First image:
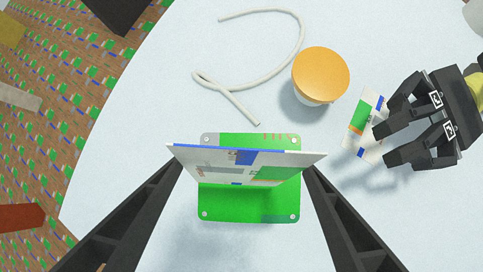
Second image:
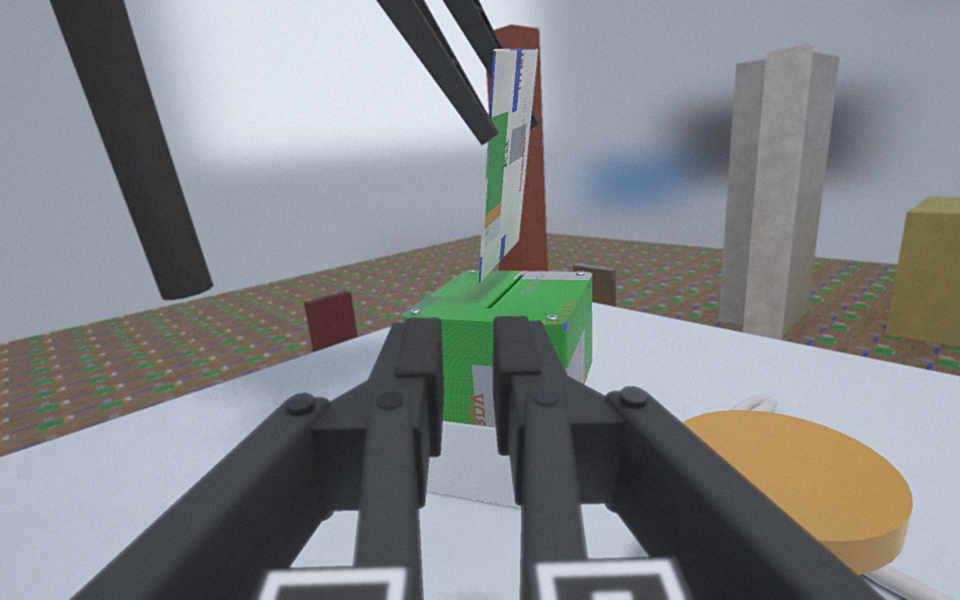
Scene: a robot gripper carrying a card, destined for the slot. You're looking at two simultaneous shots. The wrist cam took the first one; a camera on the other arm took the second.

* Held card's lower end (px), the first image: [236, 184]
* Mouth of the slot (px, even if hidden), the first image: [242, 178]
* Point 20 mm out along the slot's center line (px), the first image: [240, 179]
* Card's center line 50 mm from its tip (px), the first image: [241, 170]
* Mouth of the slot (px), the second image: [507, 289]
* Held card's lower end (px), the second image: [500, 259]
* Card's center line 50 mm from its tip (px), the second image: [510, 147]
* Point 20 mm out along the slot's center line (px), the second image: [504, 246]
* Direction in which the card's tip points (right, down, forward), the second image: [-0.06, 0.88, 0.47]
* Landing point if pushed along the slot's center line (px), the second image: [502, 287]
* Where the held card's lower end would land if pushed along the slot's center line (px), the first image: [238, 183]
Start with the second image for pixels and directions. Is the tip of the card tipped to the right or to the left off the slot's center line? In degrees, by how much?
Left, 8 degrees
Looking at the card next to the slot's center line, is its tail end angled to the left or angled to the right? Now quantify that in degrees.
Right, 8 degrees
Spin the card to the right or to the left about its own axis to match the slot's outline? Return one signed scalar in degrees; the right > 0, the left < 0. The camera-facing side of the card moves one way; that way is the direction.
1
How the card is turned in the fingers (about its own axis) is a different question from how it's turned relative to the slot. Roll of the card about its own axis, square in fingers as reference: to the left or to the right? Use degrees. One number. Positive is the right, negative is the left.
0
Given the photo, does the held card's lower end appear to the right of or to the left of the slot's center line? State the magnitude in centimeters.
Left, 0.22 cm
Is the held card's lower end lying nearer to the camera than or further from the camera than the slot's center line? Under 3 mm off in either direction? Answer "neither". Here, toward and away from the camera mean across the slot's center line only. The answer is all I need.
Further
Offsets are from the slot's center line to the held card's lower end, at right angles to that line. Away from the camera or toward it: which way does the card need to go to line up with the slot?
toward
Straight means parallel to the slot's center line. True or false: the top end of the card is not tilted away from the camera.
True
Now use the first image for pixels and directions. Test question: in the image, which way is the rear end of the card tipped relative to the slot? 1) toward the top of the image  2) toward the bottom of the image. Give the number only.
1
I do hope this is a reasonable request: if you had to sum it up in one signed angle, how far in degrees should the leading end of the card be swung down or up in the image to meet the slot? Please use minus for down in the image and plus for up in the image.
+11°
